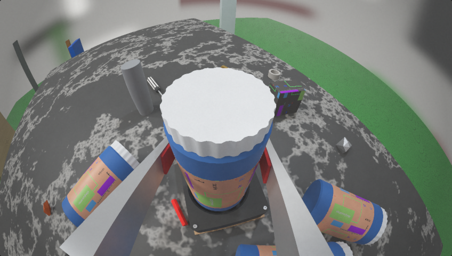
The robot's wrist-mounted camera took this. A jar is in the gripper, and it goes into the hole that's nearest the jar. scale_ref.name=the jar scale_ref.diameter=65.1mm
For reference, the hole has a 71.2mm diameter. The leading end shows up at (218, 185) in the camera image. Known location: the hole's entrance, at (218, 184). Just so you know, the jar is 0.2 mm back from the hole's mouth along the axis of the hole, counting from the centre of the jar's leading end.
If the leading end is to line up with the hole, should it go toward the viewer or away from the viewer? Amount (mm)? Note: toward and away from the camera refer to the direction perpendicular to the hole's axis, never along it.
Away, 1.0 mm
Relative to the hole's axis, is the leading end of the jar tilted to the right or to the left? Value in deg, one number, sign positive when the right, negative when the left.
0
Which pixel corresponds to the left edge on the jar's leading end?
(193, 184)
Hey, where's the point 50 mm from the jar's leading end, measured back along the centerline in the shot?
(218, 167)
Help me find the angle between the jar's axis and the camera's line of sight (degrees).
20°
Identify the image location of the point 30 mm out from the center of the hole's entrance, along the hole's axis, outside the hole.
(218, 174)
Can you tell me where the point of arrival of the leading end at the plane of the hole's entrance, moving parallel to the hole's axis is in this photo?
(218, 185)
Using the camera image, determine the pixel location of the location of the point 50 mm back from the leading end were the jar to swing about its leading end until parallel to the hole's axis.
(218, 166)
